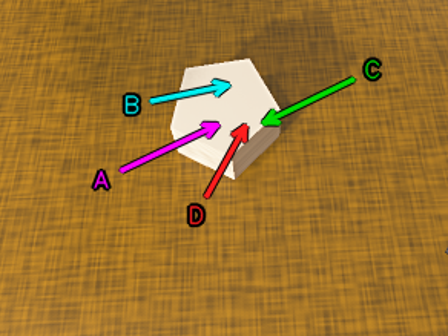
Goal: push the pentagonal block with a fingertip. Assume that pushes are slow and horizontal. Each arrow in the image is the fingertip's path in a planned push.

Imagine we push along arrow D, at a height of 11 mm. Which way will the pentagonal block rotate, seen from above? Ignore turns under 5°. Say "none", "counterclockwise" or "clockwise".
counterclockwise
